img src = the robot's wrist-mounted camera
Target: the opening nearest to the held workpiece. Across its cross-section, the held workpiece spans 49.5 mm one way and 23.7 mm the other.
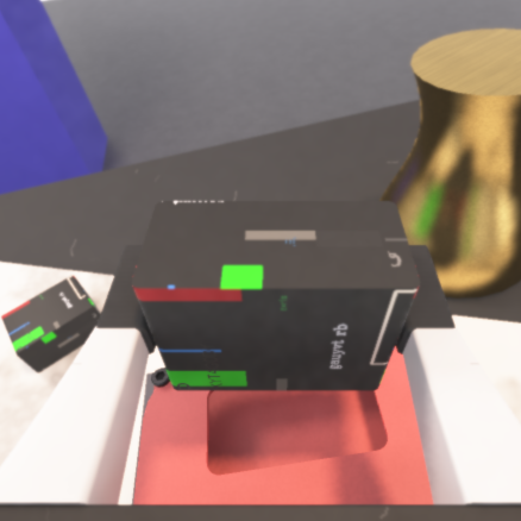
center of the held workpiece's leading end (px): (275, 347)
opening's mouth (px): (291, 415)
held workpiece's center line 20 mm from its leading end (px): (275, 298)
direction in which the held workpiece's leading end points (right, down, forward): [0.00, 0.67, 0.75]
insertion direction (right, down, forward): [0.13, 0.65, 0.75]
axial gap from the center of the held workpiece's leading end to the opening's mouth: 34.7 mm
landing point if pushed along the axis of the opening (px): (290, 405)
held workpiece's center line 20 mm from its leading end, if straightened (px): (263, 299)
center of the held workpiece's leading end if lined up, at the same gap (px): (277, 359)

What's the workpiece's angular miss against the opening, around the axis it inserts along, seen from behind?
6 degrees clockwise

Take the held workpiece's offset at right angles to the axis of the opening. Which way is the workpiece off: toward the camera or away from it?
Away from the camera, 3.3 mm.

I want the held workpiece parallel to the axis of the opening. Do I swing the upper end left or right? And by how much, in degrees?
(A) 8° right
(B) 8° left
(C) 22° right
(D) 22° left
B

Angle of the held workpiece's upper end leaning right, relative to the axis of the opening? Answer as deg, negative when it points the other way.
8
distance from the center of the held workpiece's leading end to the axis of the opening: 3.4 mm
